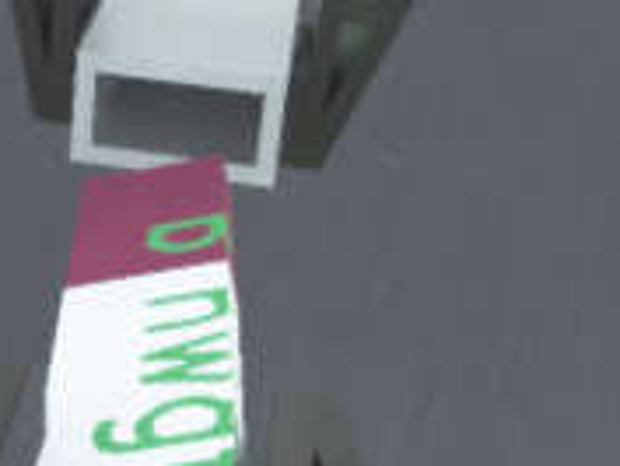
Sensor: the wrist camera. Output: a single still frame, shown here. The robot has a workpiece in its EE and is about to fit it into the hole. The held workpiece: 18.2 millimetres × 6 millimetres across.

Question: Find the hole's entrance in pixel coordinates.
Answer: (176, 119)
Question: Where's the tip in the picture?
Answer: (158, 185)
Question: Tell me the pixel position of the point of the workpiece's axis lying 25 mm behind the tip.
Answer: (153, 265)
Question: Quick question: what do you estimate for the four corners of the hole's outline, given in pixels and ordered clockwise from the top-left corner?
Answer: (95, 71), (265, 93), (256, 167), (89, 145)
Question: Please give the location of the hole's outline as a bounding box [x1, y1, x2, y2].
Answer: [89, 71, 265, 167]
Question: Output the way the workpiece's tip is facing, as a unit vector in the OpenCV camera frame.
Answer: [0.01, -0.43, 0.90]
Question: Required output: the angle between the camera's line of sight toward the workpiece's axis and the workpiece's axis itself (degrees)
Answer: 21.8
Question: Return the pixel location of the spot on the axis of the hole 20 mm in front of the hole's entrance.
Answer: (159, 180)
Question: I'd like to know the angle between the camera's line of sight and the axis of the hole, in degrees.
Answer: 22.9
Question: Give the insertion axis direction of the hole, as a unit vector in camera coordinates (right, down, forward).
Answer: [0.11, -0.47, 0.88]
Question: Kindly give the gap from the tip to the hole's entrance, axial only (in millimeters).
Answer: 12.5
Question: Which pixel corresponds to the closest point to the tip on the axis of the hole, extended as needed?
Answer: (166, 156)
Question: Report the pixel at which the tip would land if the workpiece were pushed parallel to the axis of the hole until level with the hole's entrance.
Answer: (169, 147)
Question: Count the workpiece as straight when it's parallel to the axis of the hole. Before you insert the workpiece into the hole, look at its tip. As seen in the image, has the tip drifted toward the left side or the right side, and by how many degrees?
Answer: The left side, 4.7 degrees
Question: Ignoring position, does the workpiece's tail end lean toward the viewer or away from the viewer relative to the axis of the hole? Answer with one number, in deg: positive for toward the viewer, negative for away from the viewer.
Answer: +4.0
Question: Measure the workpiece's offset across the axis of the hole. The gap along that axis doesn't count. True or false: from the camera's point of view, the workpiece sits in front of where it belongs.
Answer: False
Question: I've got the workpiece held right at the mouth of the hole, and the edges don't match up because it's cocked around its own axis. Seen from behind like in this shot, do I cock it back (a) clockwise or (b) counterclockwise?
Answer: a
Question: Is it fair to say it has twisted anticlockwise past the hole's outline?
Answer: Yes
